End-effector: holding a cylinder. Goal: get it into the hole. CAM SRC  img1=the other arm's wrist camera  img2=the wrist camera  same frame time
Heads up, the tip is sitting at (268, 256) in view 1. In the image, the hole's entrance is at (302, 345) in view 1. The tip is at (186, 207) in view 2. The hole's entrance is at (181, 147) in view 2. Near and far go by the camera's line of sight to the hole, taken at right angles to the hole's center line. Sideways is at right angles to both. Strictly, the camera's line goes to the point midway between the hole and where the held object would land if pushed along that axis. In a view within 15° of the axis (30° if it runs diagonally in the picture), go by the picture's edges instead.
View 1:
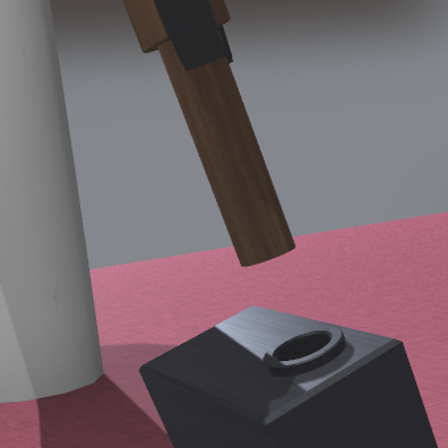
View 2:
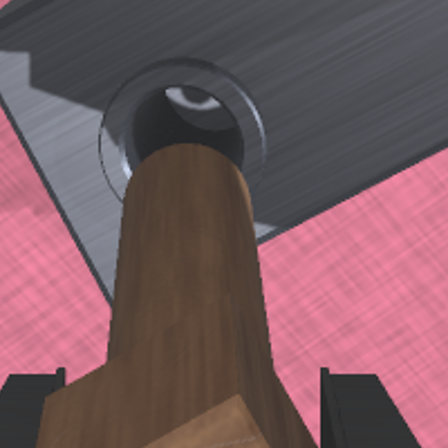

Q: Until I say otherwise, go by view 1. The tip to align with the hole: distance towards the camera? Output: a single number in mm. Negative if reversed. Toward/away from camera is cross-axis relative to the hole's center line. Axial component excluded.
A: 4.3

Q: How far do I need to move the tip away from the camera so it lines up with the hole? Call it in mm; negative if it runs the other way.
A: -4.3

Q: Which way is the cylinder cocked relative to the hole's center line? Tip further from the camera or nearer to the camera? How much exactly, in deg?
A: nearer, 8°

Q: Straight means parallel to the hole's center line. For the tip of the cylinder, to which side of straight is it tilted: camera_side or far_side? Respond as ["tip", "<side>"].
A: ["tip", "camera_side"]
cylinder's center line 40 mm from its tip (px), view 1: (214, 110)
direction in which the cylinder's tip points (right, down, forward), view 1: [0.32, 0.91, 0.24]
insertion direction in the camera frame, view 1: [0.31, 0.87, 0.38]
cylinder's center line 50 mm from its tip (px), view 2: (189, 387)
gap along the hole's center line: 25.5 mm
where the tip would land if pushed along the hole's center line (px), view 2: (212, 146)
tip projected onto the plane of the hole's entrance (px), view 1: (300, 340)

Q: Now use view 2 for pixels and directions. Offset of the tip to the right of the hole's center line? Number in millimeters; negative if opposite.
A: 3.8
